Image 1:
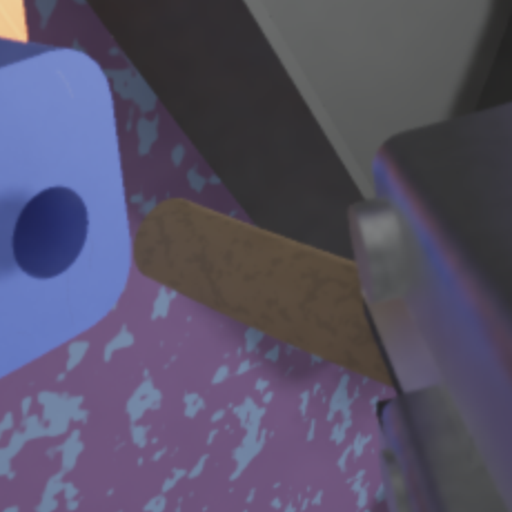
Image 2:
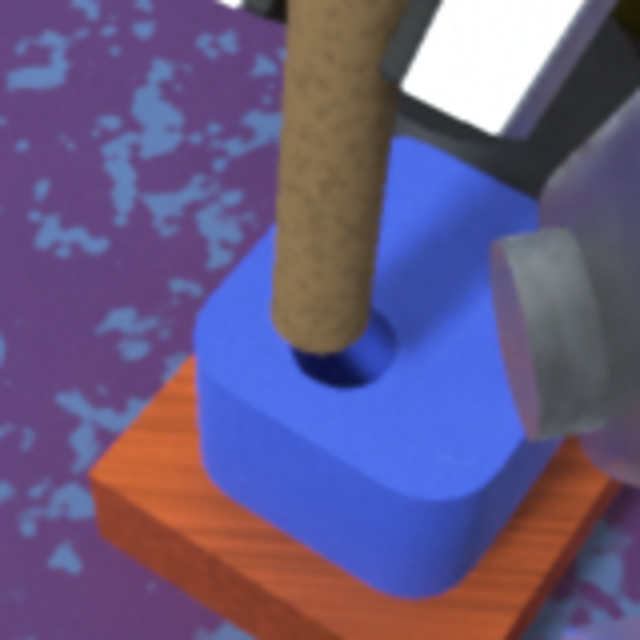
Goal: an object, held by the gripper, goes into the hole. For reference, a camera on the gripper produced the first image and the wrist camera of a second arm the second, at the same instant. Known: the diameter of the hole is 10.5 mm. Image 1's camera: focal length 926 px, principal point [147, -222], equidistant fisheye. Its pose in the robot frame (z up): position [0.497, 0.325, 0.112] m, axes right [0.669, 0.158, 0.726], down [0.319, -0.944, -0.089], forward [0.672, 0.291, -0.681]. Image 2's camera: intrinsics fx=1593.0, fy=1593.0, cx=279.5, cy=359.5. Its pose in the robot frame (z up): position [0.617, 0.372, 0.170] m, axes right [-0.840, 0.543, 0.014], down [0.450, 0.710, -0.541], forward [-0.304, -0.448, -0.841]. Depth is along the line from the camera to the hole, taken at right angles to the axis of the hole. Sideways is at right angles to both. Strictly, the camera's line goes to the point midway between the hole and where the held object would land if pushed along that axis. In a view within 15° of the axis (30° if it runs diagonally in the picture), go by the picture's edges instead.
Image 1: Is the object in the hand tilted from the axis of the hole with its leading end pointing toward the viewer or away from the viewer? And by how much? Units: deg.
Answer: away, 3°
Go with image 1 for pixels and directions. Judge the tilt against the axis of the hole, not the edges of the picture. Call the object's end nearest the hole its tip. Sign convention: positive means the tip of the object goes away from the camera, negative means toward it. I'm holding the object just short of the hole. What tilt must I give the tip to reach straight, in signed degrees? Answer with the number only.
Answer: -3
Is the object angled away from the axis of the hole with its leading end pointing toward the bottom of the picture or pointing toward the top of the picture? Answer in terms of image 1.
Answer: up
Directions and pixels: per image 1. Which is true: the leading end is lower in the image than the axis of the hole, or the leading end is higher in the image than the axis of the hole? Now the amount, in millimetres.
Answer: higher, 4 mm
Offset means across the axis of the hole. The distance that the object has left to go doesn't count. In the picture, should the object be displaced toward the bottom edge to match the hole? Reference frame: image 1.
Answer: Yes
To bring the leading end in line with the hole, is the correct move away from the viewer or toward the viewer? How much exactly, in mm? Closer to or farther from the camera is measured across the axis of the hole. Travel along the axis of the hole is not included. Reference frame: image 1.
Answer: toward, 4 mm
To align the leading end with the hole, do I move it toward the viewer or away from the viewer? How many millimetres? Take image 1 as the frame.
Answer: toward, 4 mm
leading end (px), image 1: [163, 237]
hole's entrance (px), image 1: [51, 233]
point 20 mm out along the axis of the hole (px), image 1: [198, 286]
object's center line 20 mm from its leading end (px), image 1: [320, 303]
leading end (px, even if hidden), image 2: [319, 318]
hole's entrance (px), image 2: [343, 343]
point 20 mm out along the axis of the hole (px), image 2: [354, 216]
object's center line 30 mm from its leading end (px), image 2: [343, 60]
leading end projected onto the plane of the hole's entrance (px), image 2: [315, 383]
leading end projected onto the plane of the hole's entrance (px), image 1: [88, 212]
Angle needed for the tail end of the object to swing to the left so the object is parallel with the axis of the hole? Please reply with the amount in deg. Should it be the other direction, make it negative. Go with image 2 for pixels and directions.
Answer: 1
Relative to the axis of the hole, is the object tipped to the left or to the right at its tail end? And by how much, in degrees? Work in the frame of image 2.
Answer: right, 1°
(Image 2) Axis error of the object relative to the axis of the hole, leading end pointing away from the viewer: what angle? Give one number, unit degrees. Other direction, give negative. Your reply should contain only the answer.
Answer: -6
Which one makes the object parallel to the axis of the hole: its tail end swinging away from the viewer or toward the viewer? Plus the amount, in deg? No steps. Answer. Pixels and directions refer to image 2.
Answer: toward, 6°
